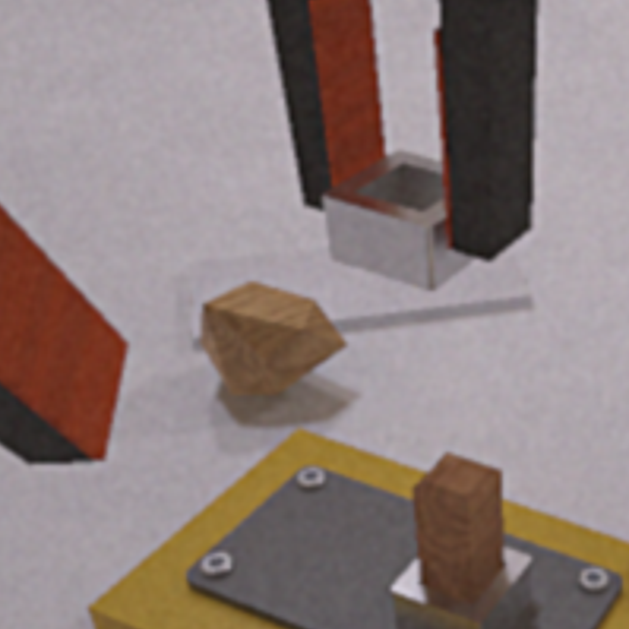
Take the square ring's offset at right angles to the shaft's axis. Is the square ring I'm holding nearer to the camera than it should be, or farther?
It's farther than it should be.
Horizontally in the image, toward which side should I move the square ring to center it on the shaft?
The right.
